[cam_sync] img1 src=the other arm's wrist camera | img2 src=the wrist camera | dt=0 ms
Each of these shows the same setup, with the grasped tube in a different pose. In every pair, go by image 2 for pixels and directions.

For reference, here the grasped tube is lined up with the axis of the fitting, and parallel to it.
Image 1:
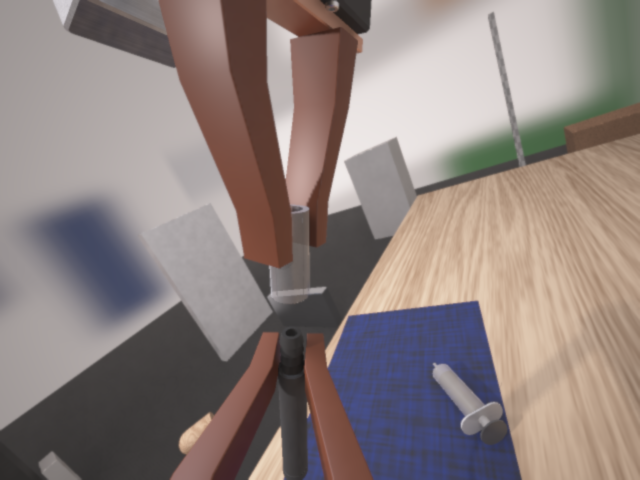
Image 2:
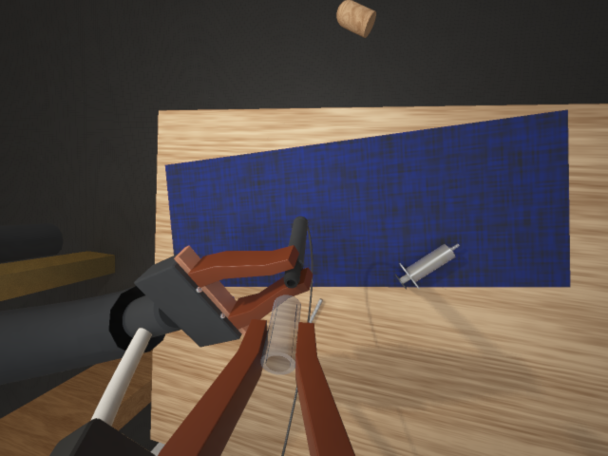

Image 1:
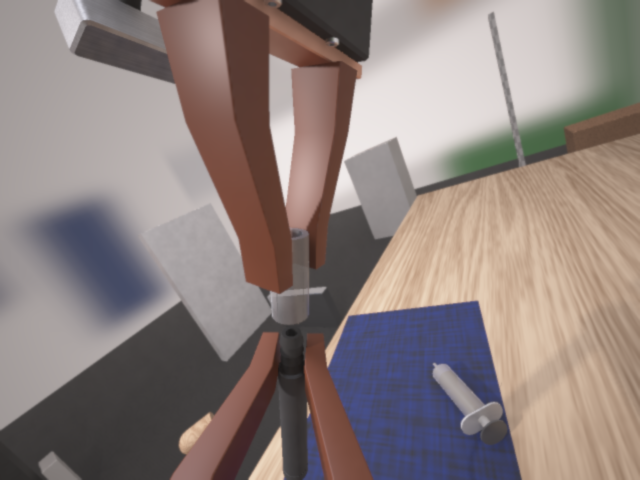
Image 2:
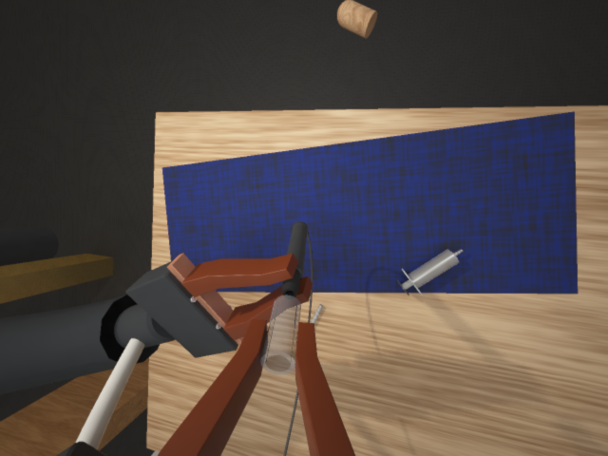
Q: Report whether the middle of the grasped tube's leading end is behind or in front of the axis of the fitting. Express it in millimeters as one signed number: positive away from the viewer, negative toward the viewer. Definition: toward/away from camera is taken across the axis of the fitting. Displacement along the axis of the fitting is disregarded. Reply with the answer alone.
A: -0.1
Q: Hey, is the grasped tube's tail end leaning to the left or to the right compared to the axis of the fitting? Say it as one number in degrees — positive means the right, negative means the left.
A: 0
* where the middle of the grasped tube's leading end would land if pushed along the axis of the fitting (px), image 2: x=289, y=293
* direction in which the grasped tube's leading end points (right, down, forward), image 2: [0.06, -0.44, 0.90]

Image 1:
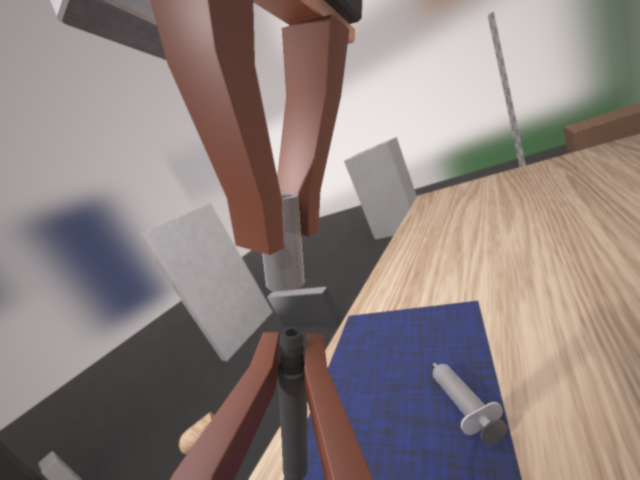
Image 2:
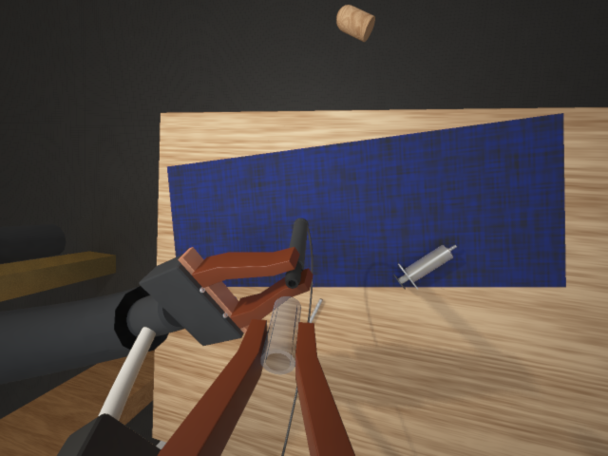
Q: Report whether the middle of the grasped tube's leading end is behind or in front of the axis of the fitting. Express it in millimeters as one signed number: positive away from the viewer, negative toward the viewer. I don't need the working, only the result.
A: -2.7
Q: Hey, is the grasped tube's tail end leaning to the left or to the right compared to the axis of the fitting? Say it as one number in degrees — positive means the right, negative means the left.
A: -1
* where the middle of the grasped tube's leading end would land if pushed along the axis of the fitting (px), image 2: x=291, y=280
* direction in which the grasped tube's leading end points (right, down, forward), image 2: [0.06, -0.39, 0.92]

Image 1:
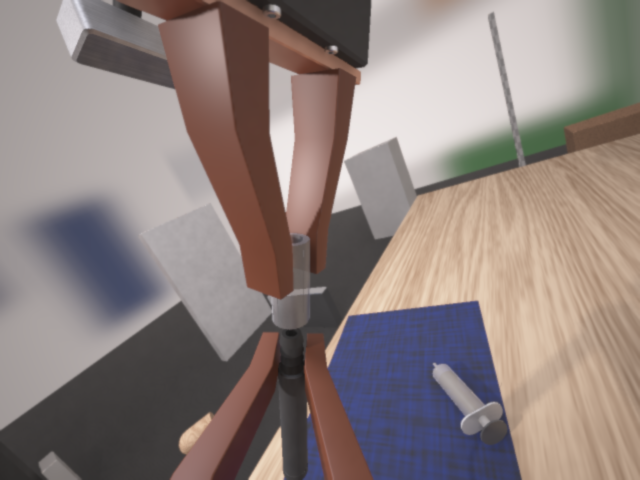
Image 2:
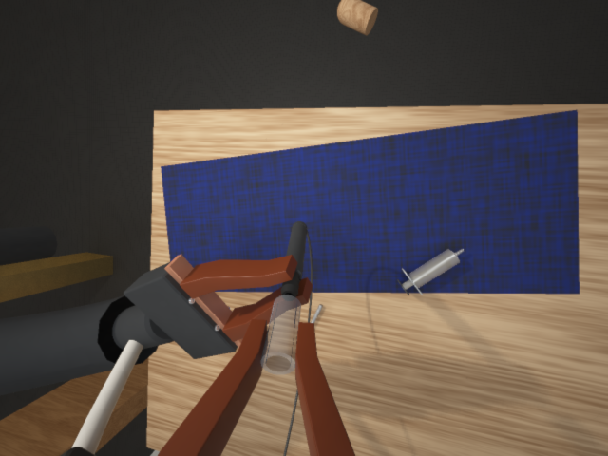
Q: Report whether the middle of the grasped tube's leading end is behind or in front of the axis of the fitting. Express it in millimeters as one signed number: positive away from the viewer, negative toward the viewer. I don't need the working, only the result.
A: 0.0
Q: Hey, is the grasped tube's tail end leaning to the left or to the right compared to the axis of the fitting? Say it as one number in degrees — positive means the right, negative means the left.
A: 0
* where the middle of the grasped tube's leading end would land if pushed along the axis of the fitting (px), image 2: x=288, y=296
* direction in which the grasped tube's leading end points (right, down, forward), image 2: [0.06, -0.45, 0.89]

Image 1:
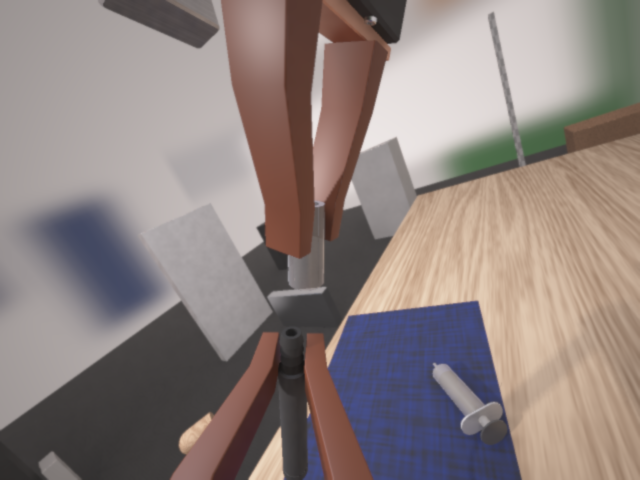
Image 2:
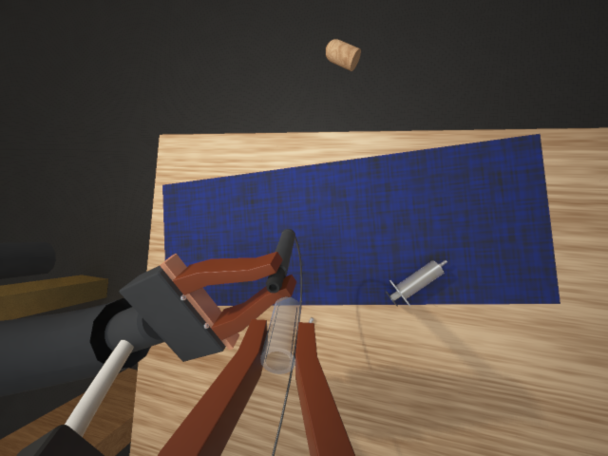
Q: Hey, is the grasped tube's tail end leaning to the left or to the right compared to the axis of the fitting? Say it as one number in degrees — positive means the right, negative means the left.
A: 0
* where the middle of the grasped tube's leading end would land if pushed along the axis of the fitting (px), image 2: x=291, y=288
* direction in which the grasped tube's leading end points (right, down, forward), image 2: [0.06, -0.35, 0.93]

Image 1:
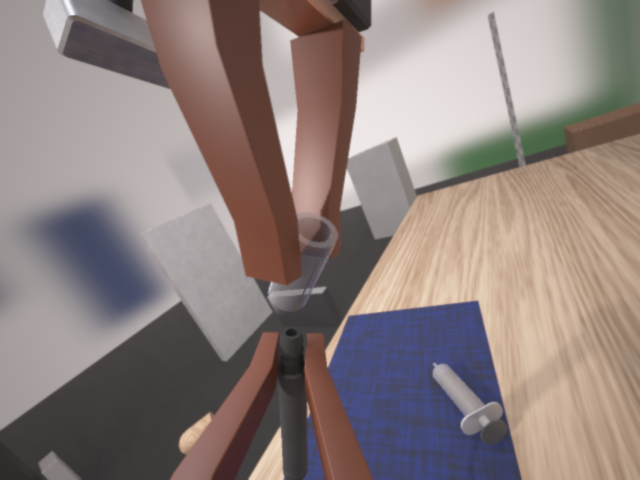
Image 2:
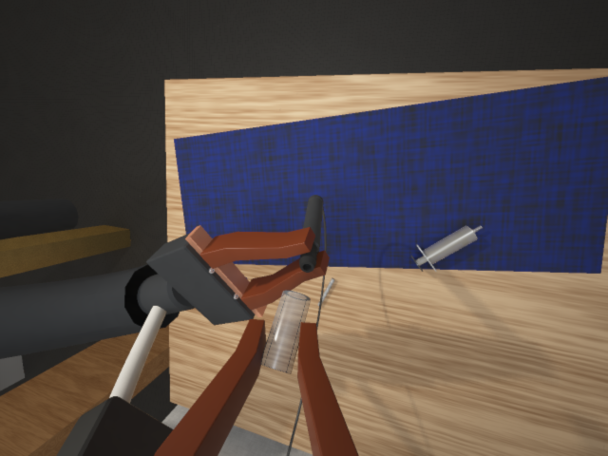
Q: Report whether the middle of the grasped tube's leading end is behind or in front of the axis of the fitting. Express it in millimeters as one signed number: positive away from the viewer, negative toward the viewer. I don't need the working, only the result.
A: 2.4
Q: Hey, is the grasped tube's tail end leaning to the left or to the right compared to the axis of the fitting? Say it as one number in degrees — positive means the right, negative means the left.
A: -8
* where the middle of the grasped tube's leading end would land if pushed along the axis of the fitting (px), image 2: x=301, y=269
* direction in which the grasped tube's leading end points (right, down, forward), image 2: [0.27, -0.83, 0.48]
